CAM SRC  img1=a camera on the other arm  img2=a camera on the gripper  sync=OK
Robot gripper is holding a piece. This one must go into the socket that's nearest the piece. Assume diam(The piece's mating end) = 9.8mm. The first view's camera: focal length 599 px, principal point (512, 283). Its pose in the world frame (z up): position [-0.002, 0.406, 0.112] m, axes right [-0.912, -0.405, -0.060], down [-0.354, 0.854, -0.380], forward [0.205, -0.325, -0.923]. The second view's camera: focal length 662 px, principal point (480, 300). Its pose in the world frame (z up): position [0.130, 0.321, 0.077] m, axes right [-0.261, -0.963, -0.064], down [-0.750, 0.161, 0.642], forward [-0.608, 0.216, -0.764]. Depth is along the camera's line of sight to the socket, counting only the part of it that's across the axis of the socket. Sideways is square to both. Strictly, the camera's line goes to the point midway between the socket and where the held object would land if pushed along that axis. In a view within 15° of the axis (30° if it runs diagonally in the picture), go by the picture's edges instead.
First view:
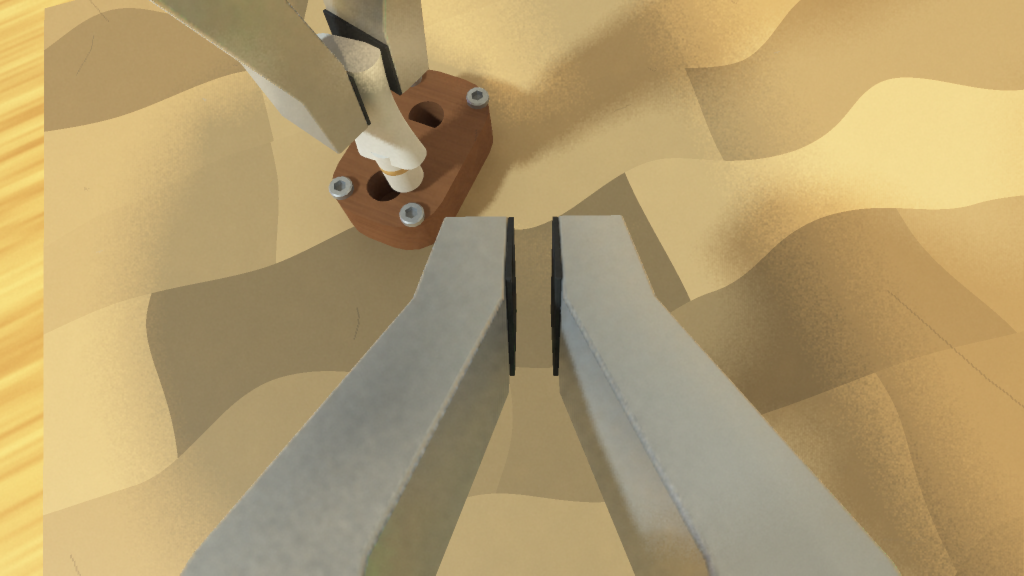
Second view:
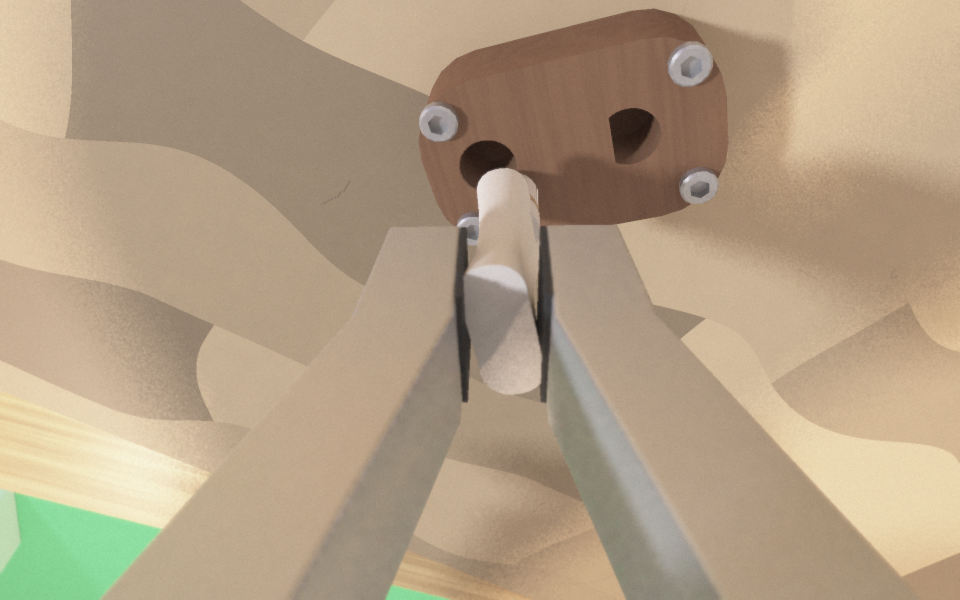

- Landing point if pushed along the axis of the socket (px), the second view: (512, 190)
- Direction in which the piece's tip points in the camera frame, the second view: [0.07, -0.52, 0.85]

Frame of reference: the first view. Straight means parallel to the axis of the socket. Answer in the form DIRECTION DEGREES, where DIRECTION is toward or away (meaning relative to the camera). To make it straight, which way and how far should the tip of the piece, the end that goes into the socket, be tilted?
away 7

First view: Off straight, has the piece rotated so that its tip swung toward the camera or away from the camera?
Toward the camera
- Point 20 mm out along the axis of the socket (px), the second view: (481, 228)
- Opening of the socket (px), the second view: (488, 167)
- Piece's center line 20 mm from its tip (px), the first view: (380, 129)
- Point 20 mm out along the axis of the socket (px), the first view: (364, 142)
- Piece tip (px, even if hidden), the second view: (511, 196)

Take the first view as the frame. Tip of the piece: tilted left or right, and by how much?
Right by 4°

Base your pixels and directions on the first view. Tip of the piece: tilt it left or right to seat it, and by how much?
Left by 4°
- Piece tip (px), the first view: (407, 178)
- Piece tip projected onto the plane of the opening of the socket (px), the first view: (408, 182)
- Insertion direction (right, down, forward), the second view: [0.06, -0.64, 0.76]
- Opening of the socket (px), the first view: (385, 184)
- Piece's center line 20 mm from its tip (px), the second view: (508, 246)

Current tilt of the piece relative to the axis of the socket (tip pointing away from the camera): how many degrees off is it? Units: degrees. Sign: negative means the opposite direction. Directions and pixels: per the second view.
+8
